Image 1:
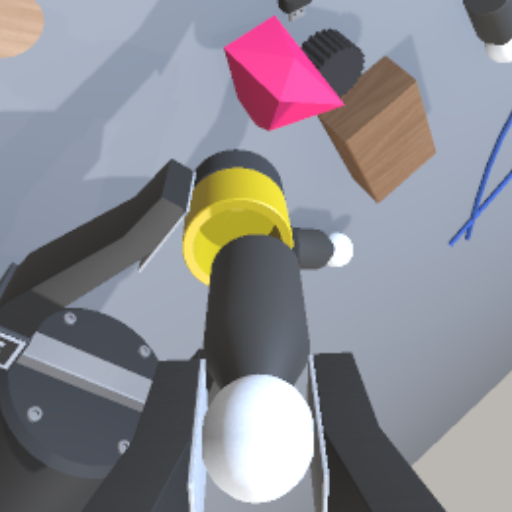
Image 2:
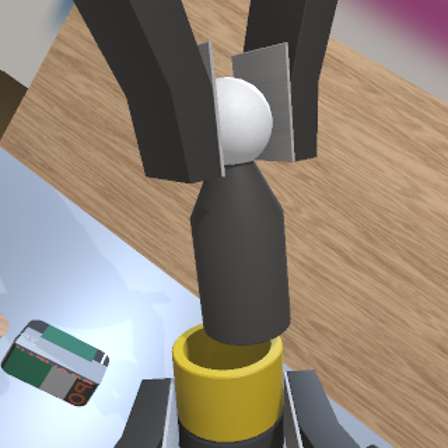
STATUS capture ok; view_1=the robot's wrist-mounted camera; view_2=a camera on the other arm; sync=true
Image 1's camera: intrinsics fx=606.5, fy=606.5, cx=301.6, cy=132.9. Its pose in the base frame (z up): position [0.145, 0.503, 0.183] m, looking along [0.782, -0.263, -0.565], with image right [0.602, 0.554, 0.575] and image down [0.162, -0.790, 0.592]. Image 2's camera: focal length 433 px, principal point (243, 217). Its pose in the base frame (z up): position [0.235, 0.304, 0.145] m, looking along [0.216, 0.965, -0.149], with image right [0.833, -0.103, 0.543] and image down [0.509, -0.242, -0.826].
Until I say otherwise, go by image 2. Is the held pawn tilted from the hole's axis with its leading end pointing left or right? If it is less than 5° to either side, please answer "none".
none
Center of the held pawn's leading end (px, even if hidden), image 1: (255, 271)
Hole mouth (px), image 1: (238, 247)
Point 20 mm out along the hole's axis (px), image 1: (240, 290)
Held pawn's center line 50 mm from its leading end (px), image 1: (257, 408)
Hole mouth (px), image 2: (227, 344)
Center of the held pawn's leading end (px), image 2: (247, 322)
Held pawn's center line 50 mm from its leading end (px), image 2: (230, 150)
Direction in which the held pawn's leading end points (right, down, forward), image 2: [0.09, 0.96, 0.25]
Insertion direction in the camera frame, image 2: [0.04, 0.97, 0.25]
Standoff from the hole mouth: 6.8 mm
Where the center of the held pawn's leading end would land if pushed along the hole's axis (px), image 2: (248, 343)
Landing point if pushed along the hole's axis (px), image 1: (254, 258)
